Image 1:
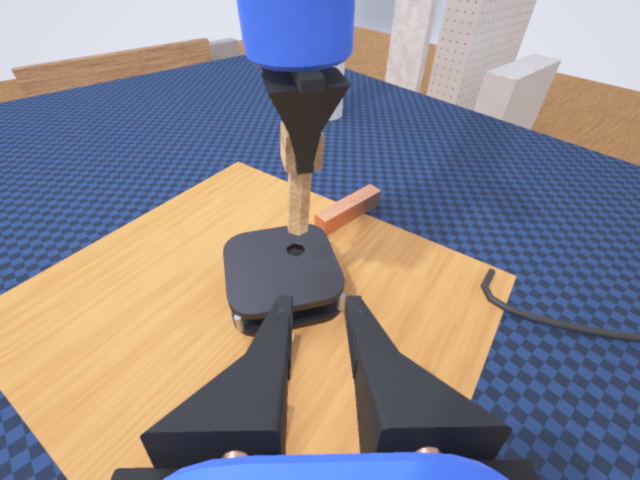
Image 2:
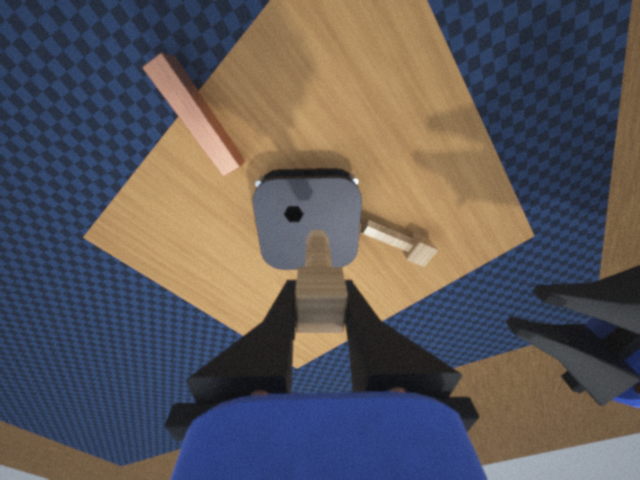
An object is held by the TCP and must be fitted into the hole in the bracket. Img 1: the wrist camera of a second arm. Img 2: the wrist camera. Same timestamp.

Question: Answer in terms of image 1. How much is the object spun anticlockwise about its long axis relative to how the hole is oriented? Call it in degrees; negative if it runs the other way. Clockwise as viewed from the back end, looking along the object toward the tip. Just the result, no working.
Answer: -2.5

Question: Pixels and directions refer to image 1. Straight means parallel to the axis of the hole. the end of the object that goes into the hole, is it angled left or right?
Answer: left

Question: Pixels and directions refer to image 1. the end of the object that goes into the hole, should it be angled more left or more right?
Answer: right

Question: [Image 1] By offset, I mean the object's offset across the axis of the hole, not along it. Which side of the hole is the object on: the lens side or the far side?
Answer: the lens side

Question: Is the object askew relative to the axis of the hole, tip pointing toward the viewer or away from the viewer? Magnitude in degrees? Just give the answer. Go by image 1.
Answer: 0.9° toward
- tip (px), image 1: (297, 228)
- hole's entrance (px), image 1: (295, 249)
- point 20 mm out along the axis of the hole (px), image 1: (294, 229)
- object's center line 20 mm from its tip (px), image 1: (298, 204)
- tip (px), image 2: (317, 238)
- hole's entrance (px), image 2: (293, 214)
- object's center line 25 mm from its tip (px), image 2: (318, 258)
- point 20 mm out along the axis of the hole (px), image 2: (292, 226)
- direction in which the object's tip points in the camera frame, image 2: [-0.03, -0.46, 0.89]
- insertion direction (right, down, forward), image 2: [-0.03, -0.52, 0.86]
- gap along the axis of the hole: 36.1 mm
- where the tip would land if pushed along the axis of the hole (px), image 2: (316, 215)
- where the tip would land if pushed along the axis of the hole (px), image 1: (298, 265)

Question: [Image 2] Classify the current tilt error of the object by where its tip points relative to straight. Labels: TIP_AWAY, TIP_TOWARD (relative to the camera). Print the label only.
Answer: TIP_AWAY

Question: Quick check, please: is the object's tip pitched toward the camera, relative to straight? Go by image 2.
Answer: No
